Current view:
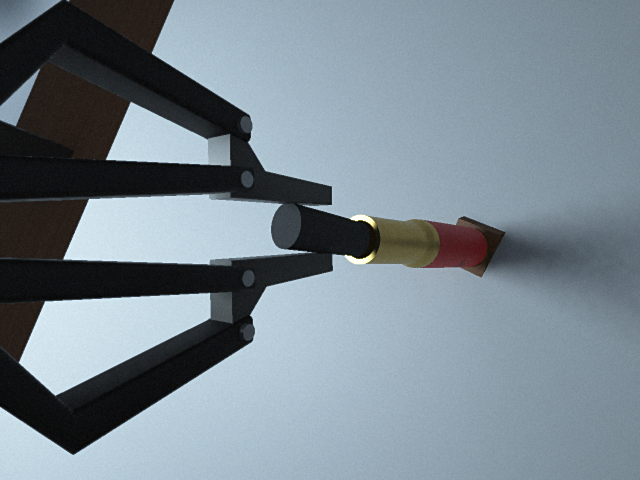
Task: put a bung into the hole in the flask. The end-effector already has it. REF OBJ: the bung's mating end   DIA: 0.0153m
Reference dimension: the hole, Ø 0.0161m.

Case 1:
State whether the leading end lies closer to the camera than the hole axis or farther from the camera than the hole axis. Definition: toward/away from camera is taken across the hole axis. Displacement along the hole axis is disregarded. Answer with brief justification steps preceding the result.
Leading end at (356, 238), hole at (359, 239)
Gap along the axis ≈ 4.2 mm
Pushed straight in, it lands at (362, 239)
Its miss has a component of 2.8 px closer to the camera
Scale that way ≈ 2.0 px/mm
Offset = 2.8 / 2.0 = 1.4 mm
So: closer
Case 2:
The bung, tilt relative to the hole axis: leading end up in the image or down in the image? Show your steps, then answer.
Leading end at (356, 238)
30 mm back along its center line: (299, 228)
If it were straight, that would be at (304, 235)
The difference has a component of 6.7 px up in the image
At about 2.87 px/mm, that's 6.7 / 2.87 = 2.3 mm
Its rear end leans asin(2.3 / 30) = 4° that way, so its leading end points down in the image
So: down
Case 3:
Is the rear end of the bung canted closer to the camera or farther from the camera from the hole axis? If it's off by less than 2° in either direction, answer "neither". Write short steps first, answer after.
Leading end at (356, 238)
30 mm back along its center line: (299, 228)
If it were straight, that would be at (304, 235)
The difference has a component of 6.2 px farther from the camera
At about 2.08 px/mm, that's 6.2 / 2.08 = 3.0 mm
Its rear end leans asin(3.0 / 30) = 6° that way, so its leading end points closer to the camera
So: farther
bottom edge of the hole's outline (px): (358, 259)
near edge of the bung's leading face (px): (369, 239)
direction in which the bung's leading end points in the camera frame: [0.72, 0.12, 0.68]
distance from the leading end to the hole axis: 1.4 mm
